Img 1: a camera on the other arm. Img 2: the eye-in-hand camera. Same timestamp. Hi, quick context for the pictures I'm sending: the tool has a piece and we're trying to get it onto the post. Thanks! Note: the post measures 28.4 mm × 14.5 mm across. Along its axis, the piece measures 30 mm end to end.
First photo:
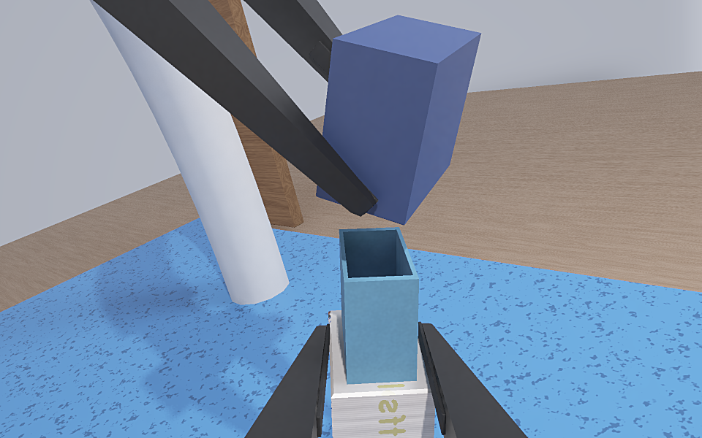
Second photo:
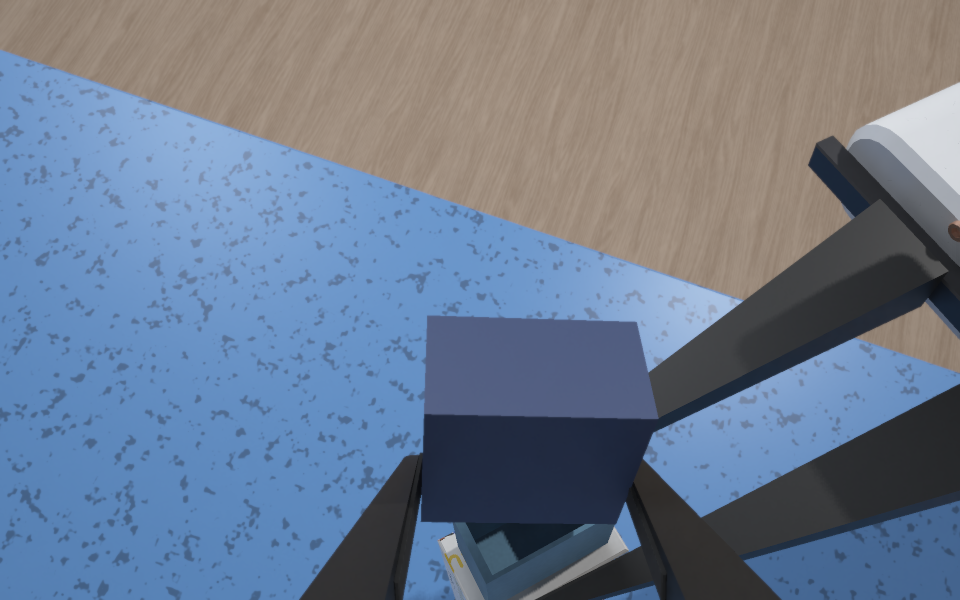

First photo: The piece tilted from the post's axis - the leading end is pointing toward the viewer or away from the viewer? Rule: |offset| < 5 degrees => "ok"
away

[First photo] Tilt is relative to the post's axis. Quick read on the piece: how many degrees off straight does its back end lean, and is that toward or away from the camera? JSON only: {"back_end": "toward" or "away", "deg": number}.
{"back_end": "toward", "deg": 10}

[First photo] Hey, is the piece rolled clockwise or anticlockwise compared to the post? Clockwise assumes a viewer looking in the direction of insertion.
clockwise

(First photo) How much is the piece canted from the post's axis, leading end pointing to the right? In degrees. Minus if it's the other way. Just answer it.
-9

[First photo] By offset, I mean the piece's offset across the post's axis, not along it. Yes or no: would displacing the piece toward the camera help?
Yes

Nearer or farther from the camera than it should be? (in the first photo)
farther
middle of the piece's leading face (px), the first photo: (388, 180)
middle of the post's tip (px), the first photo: (374, 251)
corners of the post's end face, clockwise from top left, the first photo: (338, 229), (399, 227), (419, 278), (344, 282)
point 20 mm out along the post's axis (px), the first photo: (374, 160)
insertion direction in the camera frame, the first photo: [0.02, 0.94, 0.35]
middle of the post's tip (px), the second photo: (535, 511)
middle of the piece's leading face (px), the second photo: (516, 475)
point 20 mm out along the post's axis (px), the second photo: (538, 475)
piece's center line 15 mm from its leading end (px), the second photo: (525, 424)
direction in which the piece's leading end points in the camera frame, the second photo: [-0.07, 0.69, 0.72]
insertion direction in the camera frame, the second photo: [0.03, 0.53, 0.85]
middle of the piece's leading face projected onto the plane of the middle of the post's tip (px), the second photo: (515, 502)
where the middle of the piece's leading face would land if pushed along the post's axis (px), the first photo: (388, 246)
